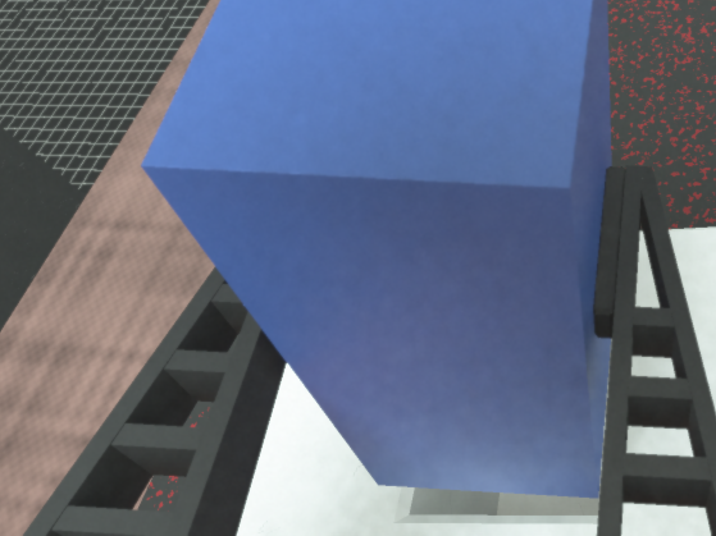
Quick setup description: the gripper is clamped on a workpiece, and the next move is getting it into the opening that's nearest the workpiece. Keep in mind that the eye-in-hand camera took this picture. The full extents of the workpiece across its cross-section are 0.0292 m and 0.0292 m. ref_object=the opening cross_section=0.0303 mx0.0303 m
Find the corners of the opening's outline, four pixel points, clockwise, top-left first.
(445, 314), (623, 307), (608, 512), (405, 512)
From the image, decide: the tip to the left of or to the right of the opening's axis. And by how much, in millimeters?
Right, 1.7 mm
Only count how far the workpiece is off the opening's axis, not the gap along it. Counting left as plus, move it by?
1.7 mm
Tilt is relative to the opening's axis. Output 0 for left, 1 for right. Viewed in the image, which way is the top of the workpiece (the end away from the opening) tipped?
1
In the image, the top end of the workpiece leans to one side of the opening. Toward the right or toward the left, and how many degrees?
Toward the right, 12°
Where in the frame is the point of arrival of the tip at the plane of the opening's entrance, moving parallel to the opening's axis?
(529, 411)
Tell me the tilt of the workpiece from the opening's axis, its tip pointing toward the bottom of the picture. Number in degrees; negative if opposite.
-1
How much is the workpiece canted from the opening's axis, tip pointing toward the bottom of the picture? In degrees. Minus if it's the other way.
-1
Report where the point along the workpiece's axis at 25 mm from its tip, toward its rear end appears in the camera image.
(483, 305)
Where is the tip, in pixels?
(504, 381)
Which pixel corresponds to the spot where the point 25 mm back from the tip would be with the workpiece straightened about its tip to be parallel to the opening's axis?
(441, 304)
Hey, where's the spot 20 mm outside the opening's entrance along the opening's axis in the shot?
(476, 352)
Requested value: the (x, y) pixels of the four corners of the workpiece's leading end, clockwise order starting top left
(423, 280), (614, 291), (598, 498), (378, 485)
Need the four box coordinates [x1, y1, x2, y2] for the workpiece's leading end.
[378, 280, 614, 498]
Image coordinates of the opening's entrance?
(519, 404)
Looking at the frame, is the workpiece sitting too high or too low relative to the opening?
Too low
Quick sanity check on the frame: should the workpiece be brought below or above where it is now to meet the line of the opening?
Above
